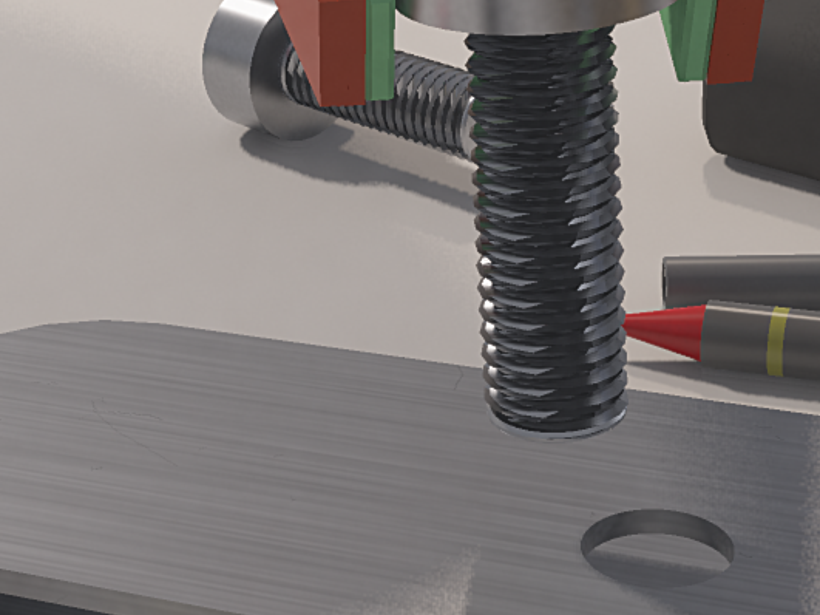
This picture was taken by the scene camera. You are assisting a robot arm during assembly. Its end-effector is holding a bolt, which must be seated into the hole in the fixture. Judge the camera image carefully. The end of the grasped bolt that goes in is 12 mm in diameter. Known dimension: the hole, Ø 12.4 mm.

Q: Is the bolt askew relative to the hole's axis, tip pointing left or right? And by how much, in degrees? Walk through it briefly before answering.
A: Tip at [556, 413]
30 mm back along its center line: [541, 70]
If it were straight, that would be at [555, 72]
The difference has a component of 14.7 px left
At about 12.85 px/mm, that's 14.7 / 12.85 = 1.1 mm
Its top leans asin(1.1 / 30) = 2° that way, so its tip points right
Final answer: right, 2°
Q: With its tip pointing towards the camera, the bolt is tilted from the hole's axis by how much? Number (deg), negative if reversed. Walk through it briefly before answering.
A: Tip at [556, 413]
30 mm back along its center line: [541, 70]
If it were straight, that would be at [555, 72]
The difference has a component of 2.2 px farther from the camera
At about 4.32 px/mm, that's 2.2 / 4.32 = 0.5 mm
Its top leans asin(0.5 / 30) = 1° that way, so its tip points closer to the camera
Final answer: 1
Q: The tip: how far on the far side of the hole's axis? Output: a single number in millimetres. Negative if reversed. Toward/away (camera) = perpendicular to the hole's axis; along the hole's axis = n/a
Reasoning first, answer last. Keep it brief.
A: Tip at [556, 413], hole at [657, 547]
Gap along the axis ≈ 8.6 mm
Pushed straight in, it lands at [556, 504]
Its miss has a component of 40.0 px farther from the camera
Scale that way ≈ 6.17 px/mm
Offset = 40.0 / 6.17 = 6.5 mm
Final answer: 6.5
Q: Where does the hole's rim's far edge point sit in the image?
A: [656, 509]
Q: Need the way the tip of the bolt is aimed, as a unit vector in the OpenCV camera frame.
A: [0.09, 0.93, 0.35]
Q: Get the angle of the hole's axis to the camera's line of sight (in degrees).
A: 59°
